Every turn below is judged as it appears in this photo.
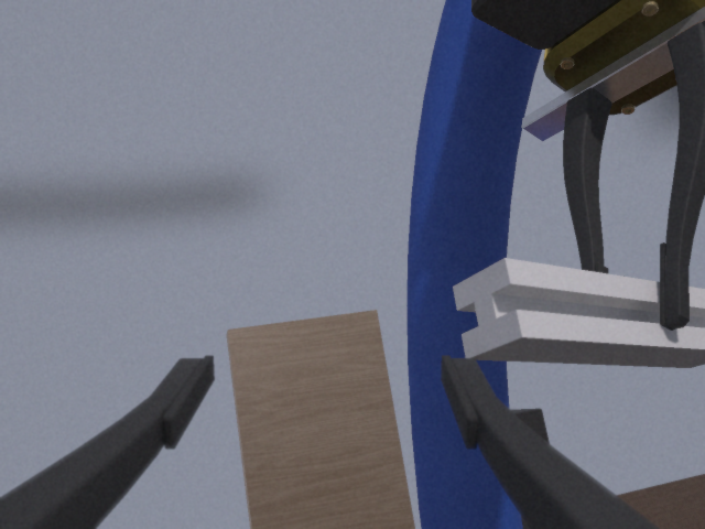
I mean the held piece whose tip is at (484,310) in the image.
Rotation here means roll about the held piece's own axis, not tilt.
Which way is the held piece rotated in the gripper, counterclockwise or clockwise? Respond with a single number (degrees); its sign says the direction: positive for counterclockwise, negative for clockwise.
7
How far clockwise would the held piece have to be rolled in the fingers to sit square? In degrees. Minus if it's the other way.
7
